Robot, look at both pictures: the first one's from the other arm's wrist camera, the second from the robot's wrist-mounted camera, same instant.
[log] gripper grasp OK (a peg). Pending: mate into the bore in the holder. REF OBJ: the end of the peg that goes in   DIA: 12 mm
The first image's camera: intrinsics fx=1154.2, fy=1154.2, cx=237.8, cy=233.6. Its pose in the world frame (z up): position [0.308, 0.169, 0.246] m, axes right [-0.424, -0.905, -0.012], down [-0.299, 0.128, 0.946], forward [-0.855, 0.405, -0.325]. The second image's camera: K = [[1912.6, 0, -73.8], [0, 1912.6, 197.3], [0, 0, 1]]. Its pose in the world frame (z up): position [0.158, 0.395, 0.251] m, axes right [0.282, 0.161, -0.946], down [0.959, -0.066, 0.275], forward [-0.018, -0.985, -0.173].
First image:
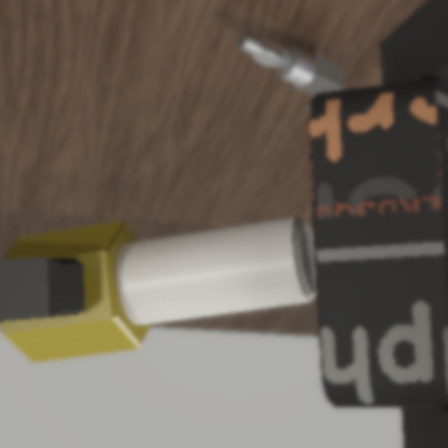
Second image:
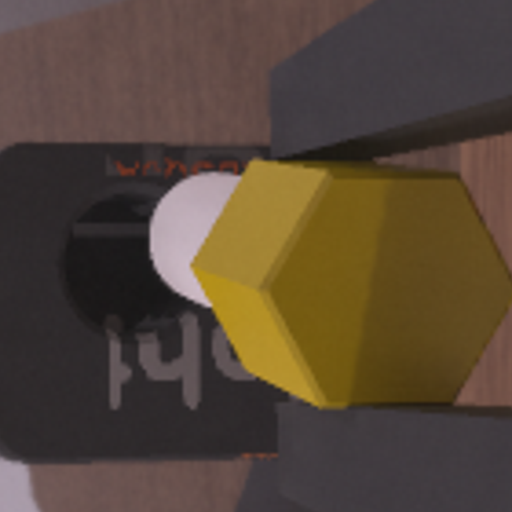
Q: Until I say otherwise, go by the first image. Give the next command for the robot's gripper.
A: Swing the peg's tail end 5° up in the image and 8° away from the camera, pivoting on its leading end. Move the peg 4.3 mm down in the image and 2.1 mm toward the camera. Then slide it straight in.
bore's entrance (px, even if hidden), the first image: (365, 286)
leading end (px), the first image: (310, 257)
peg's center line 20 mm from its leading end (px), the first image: (176, 277)
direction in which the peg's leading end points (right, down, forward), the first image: [0.95, -0.15, -0.28]
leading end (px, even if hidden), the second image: (210, 236)
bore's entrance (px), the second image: (135, 263)
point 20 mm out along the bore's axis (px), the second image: (212, 253)
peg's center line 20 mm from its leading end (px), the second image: (279, 257)
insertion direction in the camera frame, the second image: [-0.22, 0.08, 0.97]
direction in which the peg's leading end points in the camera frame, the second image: [-0.14, -0.06, 0.99]
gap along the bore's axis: 8.5 mm
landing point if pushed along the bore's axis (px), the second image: (177, 241)
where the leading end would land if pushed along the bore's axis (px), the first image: (368, 254)
